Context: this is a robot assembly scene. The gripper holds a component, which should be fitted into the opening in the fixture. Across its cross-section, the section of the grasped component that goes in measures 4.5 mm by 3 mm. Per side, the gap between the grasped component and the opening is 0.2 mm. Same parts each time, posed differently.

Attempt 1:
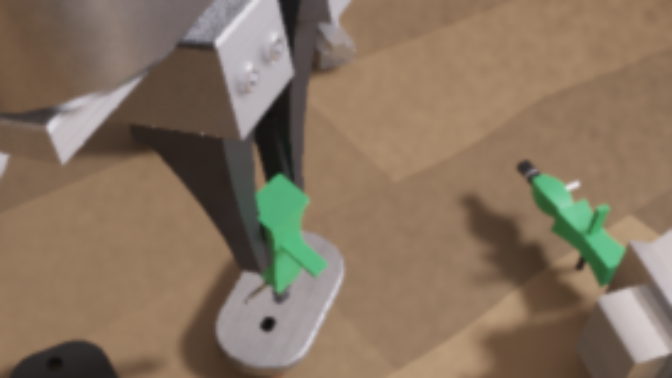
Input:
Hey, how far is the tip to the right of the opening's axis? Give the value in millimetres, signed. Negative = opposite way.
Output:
+2.3

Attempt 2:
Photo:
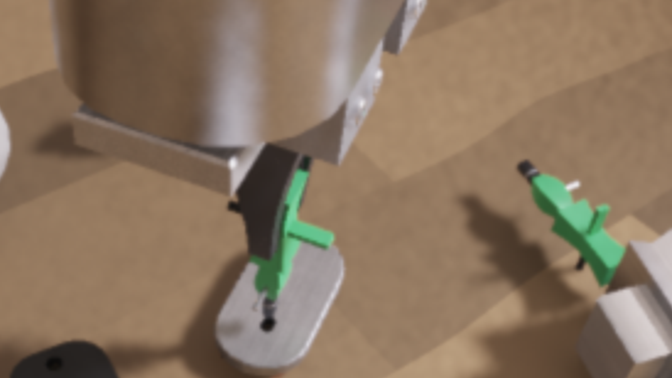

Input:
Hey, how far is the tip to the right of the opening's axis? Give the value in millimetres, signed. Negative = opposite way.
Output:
0.0
